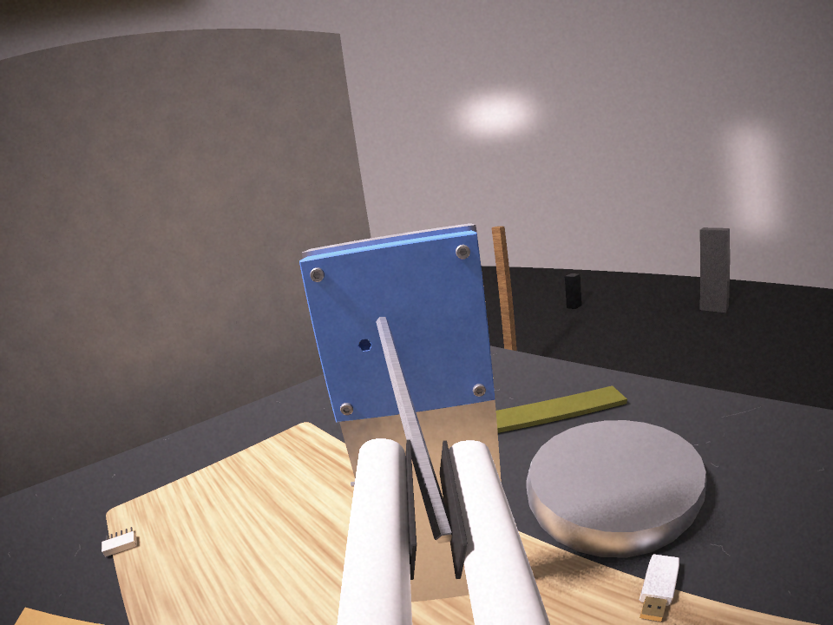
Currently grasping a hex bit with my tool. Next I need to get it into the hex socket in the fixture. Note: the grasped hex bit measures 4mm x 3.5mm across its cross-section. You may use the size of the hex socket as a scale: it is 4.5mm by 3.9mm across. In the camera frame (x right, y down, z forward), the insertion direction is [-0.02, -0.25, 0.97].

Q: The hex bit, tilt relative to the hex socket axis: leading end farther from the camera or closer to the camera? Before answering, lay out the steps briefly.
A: Leading end at [382, 321]
50 mm back along its center line: [413, 433]
If it were straight, that would be at [368, 386]
The difference has a component of 40.7 px farther from the camera
At about 4.05 px/mm, that's 40.7 / 4.05 = 10.0 mm
Its back end leans asin(10.0 / 50) = 12° that way, so its leading end points closer to the camera
=> closer
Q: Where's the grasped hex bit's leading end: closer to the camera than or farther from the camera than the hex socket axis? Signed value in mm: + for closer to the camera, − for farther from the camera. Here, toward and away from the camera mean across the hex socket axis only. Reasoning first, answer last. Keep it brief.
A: Leading end at [382, 321], hex socket at [365, 345]
Gap along the axis ≈ 4.7 mm
Pushed straight in, it lands at [382, 317]
Its miss has a component of 31.6 px closer to the camera
Scale that way ≈ 2.83 px/mm
Offset = 31.6 / 2.83 = 11.2 mm
=> +11.2
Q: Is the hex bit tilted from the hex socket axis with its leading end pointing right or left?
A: left
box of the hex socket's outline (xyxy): [358, 339, 371, 350]
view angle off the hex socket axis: 20°
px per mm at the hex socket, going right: 2.9
